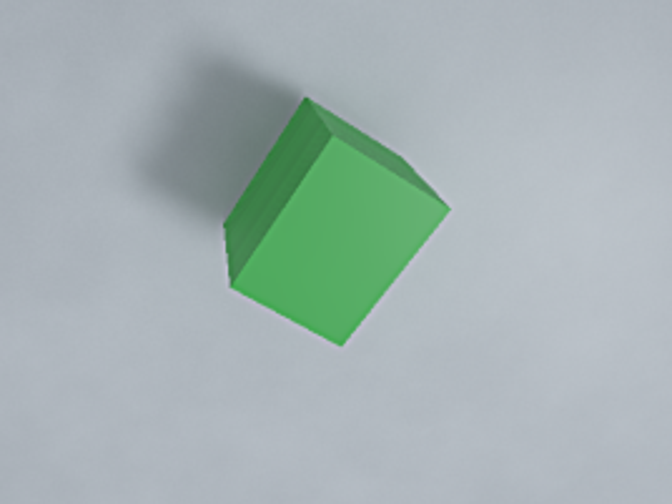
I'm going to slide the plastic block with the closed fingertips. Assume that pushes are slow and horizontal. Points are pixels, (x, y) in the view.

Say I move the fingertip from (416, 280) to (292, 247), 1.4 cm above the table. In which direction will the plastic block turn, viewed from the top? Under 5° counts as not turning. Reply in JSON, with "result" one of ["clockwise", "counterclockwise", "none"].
{"result": "clockwise"}
